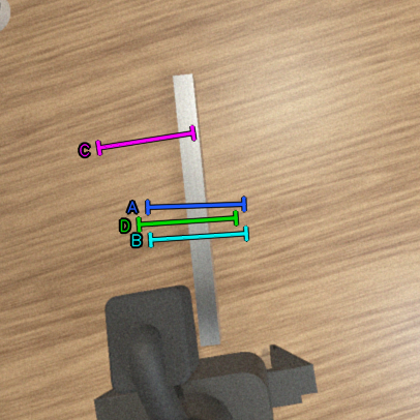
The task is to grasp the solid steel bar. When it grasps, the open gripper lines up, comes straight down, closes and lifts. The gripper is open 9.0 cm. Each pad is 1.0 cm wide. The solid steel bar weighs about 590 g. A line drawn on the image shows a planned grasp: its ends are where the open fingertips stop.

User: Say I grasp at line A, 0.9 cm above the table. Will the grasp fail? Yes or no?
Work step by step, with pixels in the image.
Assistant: Open fingertips: (147, 207) and (244, 204)
Way in: clear.
The fingers overlap it by 0.8 cm from their tips.
Width at the pads: 1.8 cm
Once gripped, the pads press on it head-on.
Weight: about 590 g
Center of mass: (197, 208), 0.3 cm horizontally from the middle of where it's gripped
The pads can hold that.
Answer: No
